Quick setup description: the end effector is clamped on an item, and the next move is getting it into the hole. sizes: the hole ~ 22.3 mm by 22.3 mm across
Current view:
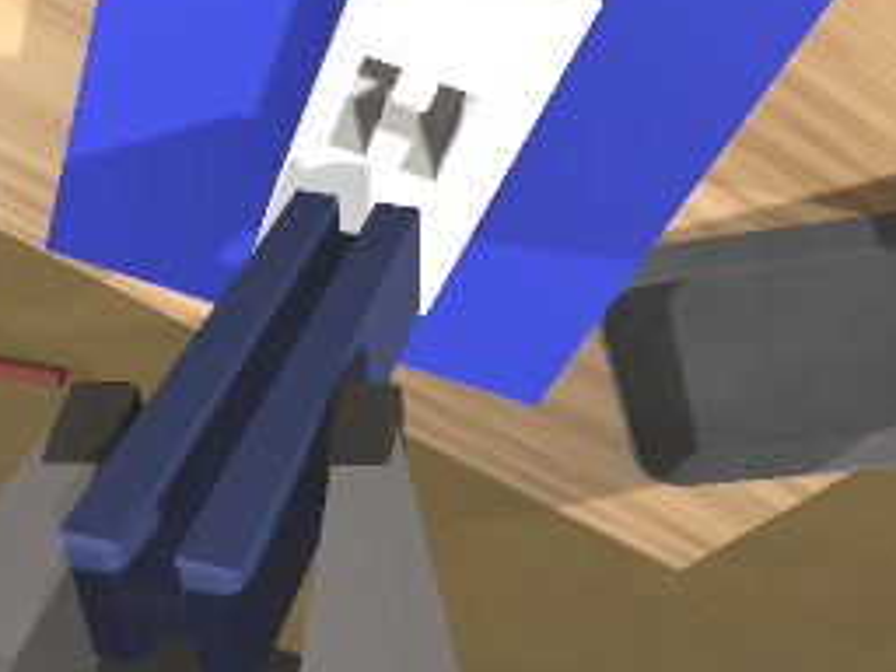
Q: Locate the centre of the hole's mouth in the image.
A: (401, 121)

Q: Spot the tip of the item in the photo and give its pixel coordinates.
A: (361, 246)

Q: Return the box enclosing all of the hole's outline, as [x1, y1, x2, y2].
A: [327, 58, 479, 178]

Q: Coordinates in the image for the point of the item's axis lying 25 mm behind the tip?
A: (310, 339)

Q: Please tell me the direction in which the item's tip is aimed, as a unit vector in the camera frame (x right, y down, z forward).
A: [0.24, -0.48, 0.85]

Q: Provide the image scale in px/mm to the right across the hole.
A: 5.4

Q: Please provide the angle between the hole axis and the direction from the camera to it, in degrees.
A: 37.3

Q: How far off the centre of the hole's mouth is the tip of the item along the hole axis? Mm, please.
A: 20 mm

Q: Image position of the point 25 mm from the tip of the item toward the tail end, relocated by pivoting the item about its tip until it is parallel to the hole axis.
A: (337, 355)

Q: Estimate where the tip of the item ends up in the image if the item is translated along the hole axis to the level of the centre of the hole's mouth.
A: (377, 174)

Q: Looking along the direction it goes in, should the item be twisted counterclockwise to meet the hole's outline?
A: No.

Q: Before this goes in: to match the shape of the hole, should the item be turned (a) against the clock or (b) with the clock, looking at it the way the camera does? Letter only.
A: b

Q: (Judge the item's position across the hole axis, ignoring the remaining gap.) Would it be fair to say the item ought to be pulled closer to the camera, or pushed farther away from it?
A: pulled

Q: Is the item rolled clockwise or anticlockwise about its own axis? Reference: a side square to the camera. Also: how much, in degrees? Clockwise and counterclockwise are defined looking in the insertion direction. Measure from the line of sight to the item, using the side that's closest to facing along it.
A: 25.0° anticlockwise

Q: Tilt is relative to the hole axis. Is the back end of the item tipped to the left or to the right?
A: left

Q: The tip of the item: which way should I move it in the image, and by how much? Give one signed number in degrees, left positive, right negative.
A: 10.9°

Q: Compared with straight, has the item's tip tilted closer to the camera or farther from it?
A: Farther from the camera.

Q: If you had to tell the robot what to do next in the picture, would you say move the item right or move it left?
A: I'd say move it right.

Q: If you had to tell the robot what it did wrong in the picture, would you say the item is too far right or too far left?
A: I'd say it's too far left.
